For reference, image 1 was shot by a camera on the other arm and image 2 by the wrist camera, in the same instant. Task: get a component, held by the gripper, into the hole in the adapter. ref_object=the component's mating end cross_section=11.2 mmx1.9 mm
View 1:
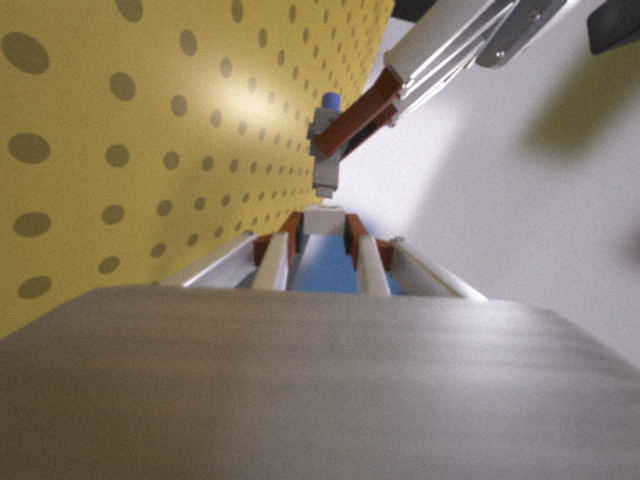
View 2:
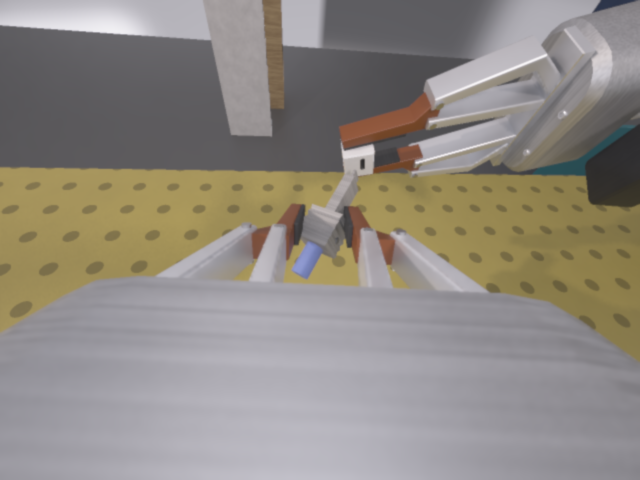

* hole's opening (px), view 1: (328, 207)
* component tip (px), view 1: (324, 197)
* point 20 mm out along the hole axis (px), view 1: (329, 174)
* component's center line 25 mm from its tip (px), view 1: (326, 163)
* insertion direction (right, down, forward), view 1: [-0.04, 0.96, 0.27]
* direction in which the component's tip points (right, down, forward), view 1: [-0.07, 0.95, -0.30]
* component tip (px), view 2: (356, 174)
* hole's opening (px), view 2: (362, 164)
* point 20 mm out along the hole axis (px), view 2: (366, 189)
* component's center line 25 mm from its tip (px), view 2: (340, 203)
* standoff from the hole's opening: 0.0055 m
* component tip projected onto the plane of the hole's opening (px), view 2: (355, 167)
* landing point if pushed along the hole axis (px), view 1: (323, 205)
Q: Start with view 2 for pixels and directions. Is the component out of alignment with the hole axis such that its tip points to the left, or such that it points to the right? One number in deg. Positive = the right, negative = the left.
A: 33
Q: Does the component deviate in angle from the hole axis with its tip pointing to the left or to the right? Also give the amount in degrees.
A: 33 degrees right
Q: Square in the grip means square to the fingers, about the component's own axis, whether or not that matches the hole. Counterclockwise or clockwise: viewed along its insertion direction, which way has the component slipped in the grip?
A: It has slipped counterclockwise in the grip.
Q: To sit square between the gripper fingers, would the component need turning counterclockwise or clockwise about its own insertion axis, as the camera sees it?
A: Clockwise
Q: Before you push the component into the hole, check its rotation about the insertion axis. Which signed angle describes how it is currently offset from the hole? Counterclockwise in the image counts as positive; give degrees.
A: +9°
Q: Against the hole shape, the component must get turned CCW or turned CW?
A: CW
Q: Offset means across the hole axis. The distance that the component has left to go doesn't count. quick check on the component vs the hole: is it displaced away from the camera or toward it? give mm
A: away from the camera, 2.4 mm
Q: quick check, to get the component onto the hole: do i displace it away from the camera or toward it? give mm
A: toward the camera, 2.4 mm
